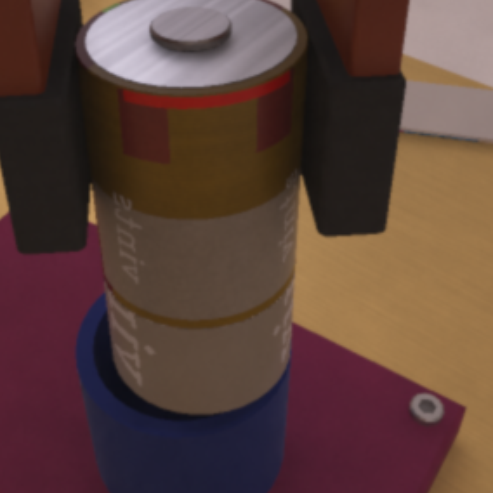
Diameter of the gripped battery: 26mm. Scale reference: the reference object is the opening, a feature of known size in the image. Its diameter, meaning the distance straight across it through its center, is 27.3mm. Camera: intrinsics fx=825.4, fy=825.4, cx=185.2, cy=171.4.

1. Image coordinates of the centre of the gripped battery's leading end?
(201, 343)
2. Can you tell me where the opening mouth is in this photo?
(183, 341)
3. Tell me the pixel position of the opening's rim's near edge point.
(186, 420)
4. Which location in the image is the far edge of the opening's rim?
(180, 273)
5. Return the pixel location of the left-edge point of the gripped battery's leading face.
(113, 347)
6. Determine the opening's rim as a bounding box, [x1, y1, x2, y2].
[93, 273, 273, 420]
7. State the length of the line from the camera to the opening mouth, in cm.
12.7 cm
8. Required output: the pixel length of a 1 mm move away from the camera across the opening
5.4
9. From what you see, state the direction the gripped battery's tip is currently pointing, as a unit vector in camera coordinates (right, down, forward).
[0.03, 0.81, 0.59]
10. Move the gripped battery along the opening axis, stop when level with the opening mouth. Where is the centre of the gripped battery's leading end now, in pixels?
(201, 354)
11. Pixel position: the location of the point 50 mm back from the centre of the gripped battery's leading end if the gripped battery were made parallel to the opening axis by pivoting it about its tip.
(189, 53)
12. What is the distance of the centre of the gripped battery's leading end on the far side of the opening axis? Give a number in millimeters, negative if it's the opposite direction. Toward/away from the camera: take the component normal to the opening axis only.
-2.6
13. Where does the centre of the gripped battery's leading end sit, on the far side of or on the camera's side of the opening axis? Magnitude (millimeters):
Camera's side, 2.6 mm
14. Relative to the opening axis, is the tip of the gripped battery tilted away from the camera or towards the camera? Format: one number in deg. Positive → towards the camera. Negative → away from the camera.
5
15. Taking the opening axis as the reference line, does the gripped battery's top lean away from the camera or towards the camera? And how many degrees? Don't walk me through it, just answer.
Away, 5°
